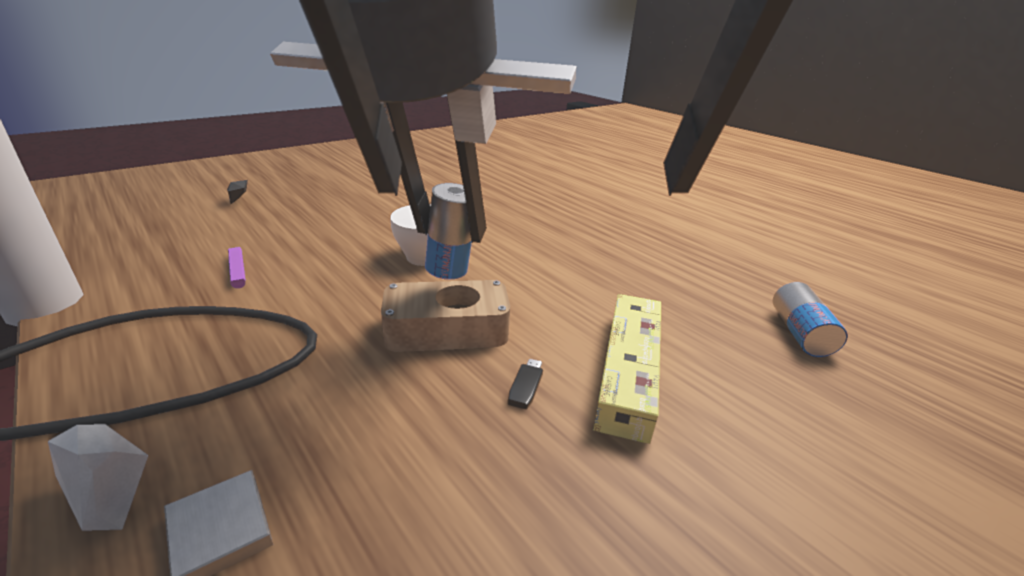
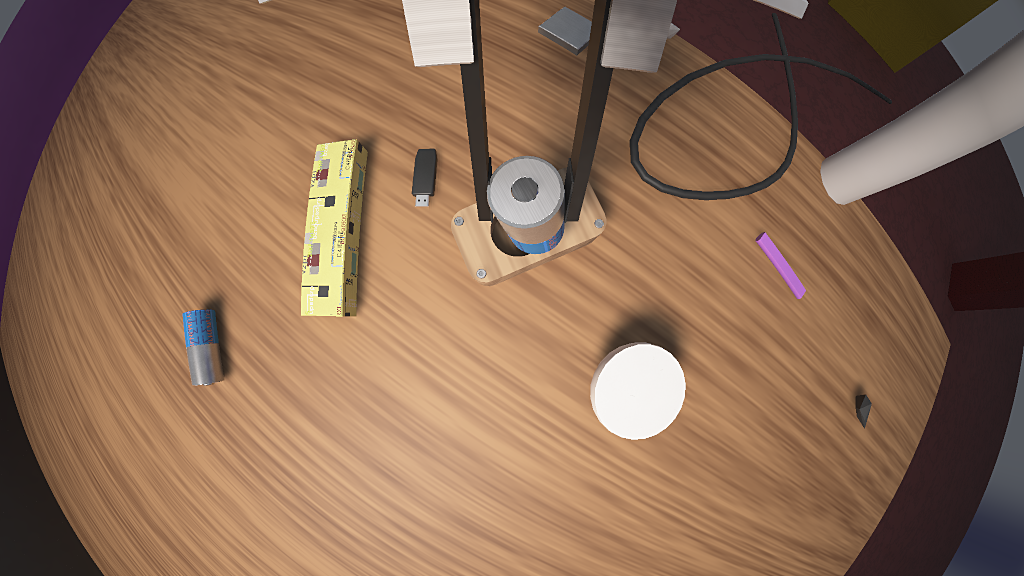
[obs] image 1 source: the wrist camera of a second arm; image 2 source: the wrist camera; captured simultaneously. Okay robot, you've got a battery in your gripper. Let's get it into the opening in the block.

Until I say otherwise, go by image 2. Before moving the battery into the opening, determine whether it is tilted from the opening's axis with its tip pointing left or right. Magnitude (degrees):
8 degrees right
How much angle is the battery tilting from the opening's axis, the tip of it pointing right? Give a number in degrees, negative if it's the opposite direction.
8
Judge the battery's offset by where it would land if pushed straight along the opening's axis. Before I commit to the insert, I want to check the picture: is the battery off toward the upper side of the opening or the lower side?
It's off toward the lower side in the picture.
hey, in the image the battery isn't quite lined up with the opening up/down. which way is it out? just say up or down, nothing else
down
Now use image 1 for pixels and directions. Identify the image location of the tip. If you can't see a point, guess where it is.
(446, 268)
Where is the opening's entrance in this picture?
(458, 296)
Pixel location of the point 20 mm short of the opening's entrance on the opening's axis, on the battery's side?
(457, 268)
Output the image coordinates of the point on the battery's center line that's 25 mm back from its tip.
(450, 232)
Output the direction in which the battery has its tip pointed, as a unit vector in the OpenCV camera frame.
[-0.18, 0.82, 0.54]
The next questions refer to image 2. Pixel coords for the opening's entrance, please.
(517, 229)
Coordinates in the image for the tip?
(536, 226)
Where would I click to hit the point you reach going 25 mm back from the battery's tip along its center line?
(531, 211)
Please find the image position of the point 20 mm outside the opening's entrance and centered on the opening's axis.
(518, 219)
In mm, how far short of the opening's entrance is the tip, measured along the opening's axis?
17.1 mm
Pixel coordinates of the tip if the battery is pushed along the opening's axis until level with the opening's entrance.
(534, 234)
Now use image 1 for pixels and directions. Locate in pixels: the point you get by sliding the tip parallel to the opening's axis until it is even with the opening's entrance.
(446, 292)
